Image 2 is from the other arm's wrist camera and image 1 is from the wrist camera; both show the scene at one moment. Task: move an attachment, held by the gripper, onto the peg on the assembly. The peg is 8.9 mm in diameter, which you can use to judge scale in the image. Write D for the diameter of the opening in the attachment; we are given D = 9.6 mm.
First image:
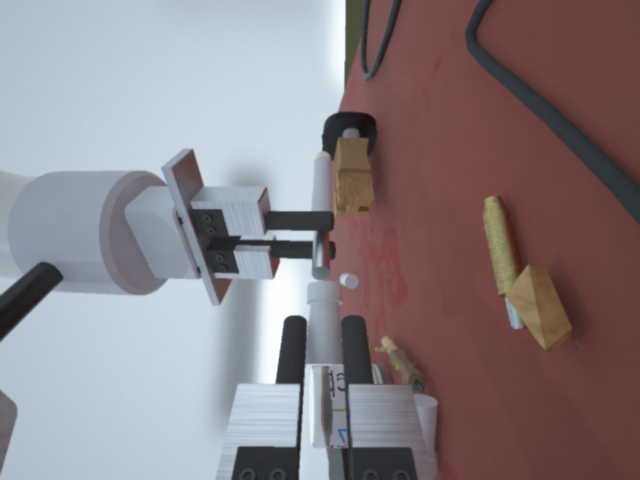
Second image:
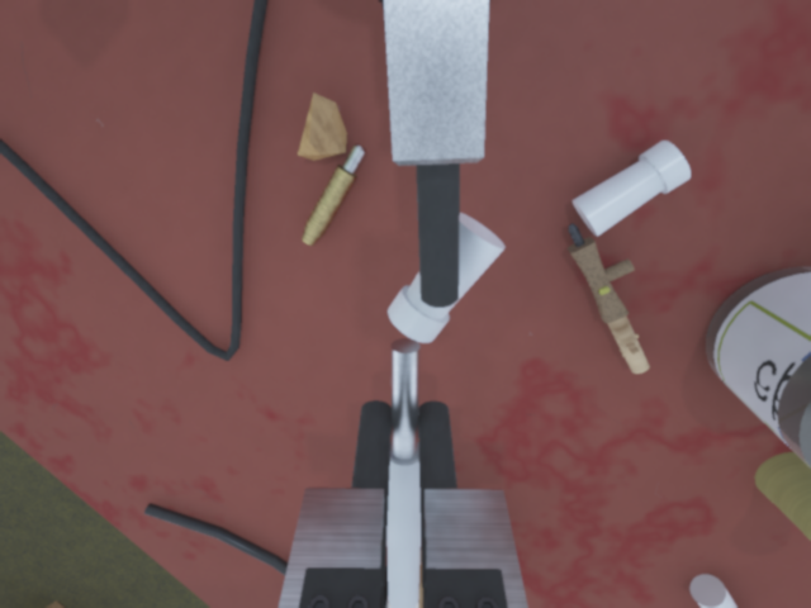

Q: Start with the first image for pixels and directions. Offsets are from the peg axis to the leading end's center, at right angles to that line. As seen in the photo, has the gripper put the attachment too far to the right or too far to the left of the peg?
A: It has put it too far to the right.
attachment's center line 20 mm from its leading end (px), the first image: (324, 329)
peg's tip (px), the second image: (405, 345)
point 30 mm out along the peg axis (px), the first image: (320, 323)
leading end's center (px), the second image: (410, 324)
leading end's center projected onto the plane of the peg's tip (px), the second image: (410, 342)
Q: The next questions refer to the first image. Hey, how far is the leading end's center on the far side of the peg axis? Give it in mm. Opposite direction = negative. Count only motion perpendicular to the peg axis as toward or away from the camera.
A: 1.4
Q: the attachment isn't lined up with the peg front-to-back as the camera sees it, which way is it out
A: back, away from the camera
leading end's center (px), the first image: (324, 285)
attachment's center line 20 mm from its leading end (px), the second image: (449, 271)
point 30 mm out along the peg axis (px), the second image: (406, 250)
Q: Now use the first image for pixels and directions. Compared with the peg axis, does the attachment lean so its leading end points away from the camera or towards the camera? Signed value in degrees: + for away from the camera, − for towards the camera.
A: -31
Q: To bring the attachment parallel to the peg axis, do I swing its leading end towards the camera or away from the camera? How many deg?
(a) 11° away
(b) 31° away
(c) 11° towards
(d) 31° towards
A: b
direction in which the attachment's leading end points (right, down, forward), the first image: [0.01, -0.92, 0.38]
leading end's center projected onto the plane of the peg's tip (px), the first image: (324, 275)
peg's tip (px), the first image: (320, 273)
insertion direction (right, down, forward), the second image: [-0.01, 0.90, 0.44]
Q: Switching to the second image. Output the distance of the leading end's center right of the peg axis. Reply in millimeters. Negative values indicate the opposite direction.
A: 1.5
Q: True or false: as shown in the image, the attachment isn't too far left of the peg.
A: True
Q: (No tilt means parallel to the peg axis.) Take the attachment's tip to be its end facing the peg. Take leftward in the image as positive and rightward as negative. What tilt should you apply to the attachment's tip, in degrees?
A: -31°
